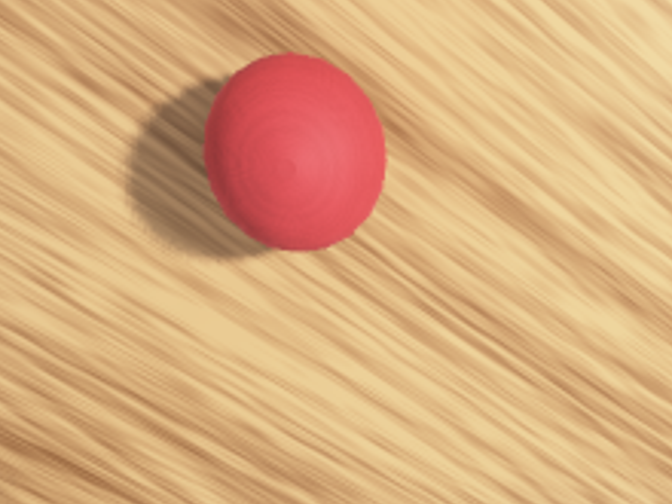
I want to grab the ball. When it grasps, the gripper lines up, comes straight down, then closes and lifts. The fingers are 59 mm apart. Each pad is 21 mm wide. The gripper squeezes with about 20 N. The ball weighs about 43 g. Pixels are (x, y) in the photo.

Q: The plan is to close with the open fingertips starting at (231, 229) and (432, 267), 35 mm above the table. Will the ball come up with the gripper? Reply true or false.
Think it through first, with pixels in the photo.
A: Way in: a finger hits the ball at (228, 197).
Answer: false
